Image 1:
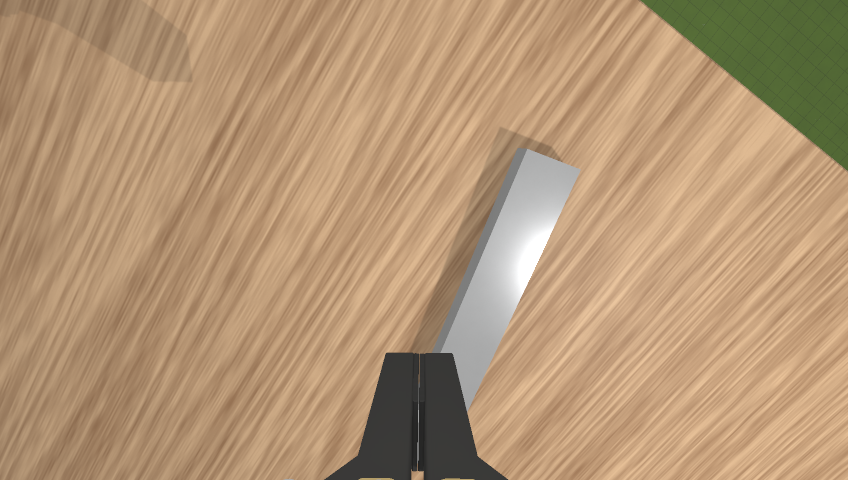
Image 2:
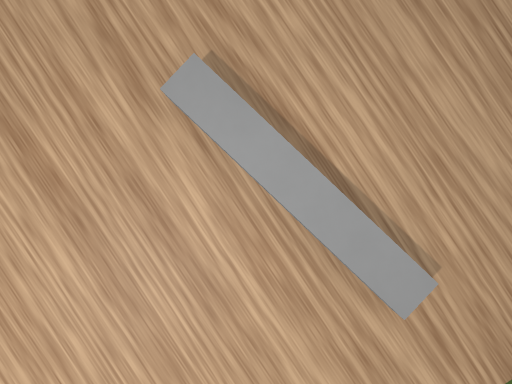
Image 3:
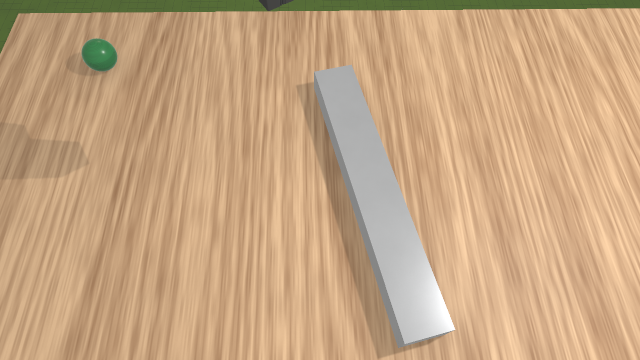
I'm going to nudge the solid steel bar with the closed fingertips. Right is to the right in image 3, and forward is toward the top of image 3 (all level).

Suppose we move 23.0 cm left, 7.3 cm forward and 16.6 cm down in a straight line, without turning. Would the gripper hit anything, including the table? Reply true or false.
false
